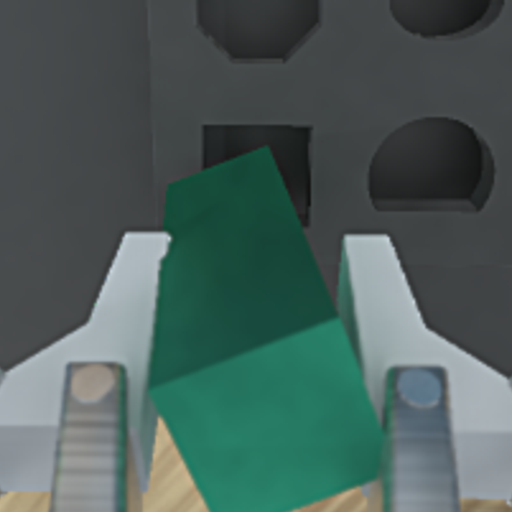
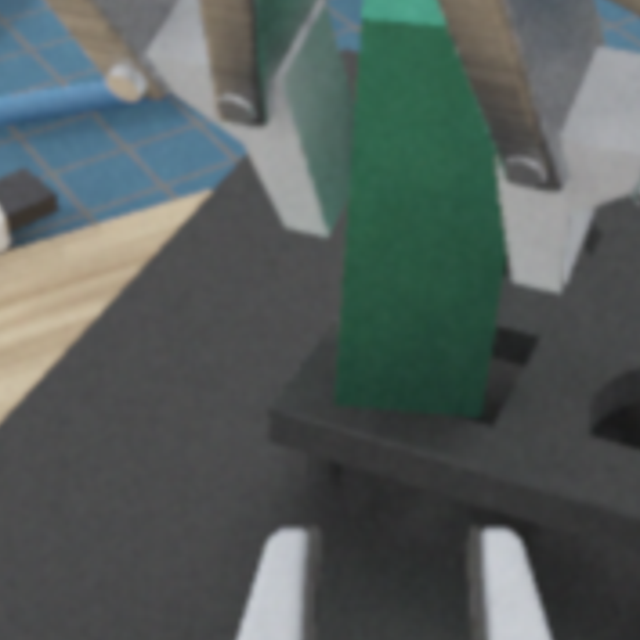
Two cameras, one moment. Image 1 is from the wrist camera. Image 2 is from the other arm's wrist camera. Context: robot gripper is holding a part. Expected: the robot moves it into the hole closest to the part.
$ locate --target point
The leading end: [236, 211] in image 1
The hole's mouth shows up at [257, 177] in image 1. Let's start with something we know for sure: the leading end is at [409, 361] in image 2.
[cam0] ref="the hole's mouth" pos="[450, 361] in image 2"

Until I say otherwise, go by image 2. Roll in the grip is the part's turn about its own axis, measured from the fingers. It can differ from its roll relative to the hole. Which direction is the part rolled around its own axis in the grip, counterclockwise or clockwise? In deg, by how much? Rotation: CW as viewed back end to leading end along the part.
counterclockwise, 21 degrees

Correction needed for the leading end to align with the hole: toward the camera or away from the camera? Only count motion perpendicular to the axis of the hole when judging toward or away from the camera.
away

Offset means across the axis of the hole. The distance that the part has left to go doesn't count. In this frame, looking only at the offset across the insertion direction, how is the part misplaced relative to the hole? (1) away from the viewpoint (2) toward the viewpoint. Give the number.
2

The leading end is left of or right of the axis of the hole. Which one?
left

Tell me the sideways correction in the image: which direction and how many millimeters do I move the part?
Right, 5.6 mm

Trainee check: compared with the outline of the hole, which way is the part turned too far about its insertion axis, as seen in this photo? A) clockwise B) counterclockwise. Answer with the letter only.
B

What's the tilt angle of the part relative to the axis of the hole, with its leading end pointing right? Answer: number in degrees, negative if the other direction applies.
-5

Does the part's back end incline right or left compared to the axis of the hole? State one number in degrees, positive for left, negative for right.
-5

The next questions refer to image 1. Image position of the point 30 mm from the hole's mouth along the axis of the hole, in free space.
[259, 244]

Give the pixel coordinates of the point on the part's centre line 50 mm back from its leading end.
[266, 373]

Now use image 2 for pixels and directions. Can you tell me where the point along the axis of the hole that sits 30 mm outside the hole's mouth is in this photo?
[453, 189]

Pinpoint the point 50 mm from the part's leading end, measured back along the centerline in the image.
[444, 55]

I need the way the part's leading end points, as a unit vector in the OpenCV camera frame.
[-0.08, 0.78, 0.62]

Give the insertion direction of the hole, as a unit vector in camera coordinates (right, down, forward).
[0.01, 0.81, 0.59]

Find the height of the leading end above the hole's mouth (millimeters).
3.4 mm

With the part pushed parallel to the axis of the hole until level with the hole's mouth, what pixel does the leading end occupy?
[410, 379]

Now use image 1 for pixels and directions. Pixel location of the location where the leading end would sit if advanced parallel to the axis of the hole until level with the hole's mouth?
[236, 205]
